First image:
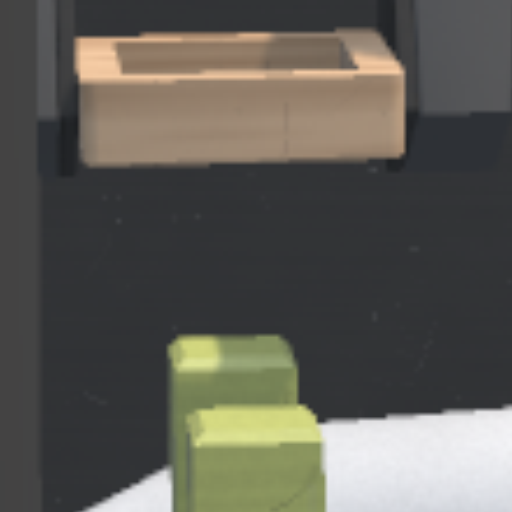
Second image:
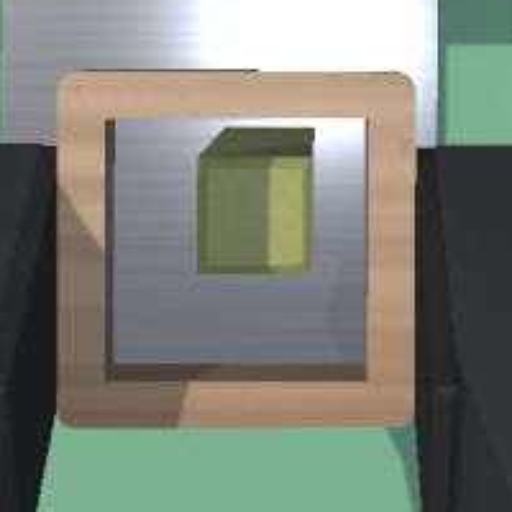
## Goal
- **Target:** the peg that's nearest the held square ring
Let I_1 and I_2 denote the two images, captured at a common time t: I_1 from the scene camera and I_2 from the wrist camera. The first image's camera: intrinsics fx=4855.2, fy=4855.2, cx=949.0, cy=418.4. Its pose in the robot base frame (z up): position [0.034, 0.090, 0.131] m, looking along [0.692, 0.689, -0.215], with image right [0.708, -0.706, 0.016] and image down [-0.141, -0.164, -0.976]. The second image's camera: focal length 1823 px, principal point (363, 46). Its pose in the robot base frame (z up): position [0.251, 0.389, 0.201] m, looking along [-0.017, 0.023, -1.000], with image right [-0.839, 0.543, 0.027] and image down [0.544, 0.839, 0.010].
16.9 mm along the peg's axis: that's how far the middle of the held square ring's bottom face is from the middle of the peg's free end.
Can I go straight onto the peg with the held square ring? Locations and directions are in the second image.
Yes. It's lined up and straight, so guide it straight on.
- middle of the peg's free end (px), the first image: (232, 346)
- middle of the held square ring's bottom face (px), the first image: (236, 138)
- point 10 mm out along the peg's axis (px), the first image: (230, 223)
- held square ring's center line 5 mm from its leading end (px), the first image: (234, 75)
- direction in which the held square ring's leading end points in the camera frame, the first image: [0.00, 0.98, 0.22]
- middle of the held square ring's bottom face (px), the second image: (239, 239)
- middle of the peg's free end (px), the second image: (255, 216)
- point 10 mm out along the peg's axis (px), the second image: (250, 230)
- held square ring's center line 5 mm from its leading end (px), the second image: (237, 247)
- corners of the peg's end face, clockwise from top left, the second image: (207, 168), (303, 168), (303, 265), (206, 265)
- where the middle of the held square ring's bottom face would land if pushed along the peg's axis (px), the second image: (248, 215)
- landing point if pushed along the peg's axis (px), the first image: (239, 346)
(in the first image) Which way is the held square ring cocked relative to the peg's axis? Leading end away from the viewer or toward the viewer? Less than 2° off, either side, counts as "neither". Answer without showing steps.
neither
